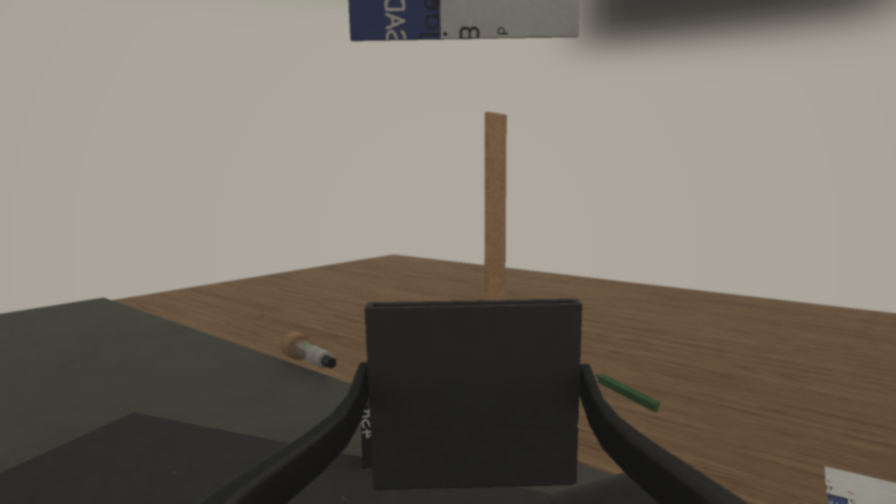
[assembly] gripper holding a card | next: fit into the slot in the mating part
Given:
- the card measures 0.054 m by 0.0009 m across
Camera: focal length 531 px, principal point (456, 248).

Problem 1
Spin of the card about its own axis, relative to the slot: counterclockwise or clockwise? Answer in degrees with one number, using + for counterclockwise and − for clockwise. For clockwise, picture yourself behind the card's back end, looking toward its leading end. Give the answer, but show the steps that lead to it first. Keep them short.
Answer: Across its leading end, its midline runs from (356, 41) to (572, 37)
Matched to the slot, that would run from (355, 40) to (571, 38)
So it's rolled about 2° clockwise
So: -2
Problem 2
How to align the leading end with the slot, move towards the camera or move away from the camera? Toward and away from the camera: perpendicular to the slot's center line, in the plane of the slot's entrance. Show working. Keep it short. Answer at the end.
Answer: Leading end at (463, 39), slot at (473, 303)
Gap along the axis ≈ 67.6 mm
Pushed straight in, it lands at (466, 312)
Its miss has a component of 9.2 px towards the camera
Scale that way ≈ 1.11 px/mm
Offset = 9.2 / 1.11 = 8.3 mm
So: away
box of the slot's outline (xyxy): [371, 300, 574, 306]
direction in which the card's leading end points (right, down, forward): [0.01, 0.98, 0.19]
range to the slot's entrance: 14.7 cm
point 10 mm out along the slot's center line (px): (473, 268)
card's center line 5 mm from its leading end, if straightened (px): (463, 16)
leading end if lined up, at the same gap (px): (471, 45)
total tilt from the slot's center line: 0 degrees
